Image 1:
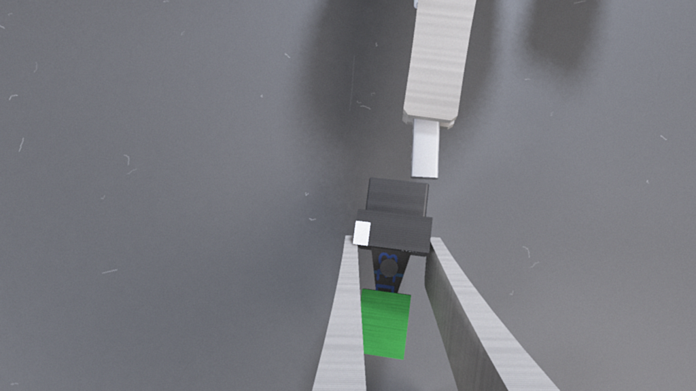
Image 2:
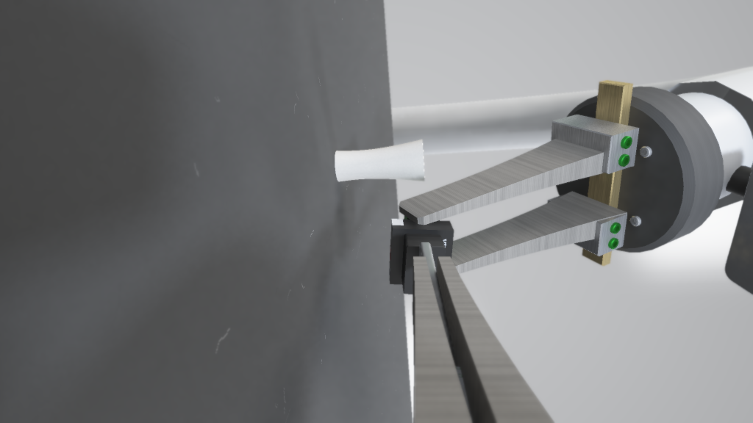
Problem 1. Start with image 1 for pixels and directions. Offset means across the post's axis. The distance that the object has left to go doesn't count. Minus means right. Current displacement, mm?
8.0 mm
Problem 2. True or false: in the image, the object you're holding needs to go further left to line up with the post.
False
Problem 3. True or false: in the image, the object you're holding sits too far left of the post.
True
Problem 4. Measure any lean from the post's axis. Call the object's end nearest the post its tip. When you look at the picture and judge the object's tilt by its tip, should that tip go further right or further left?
The tip should go further left.
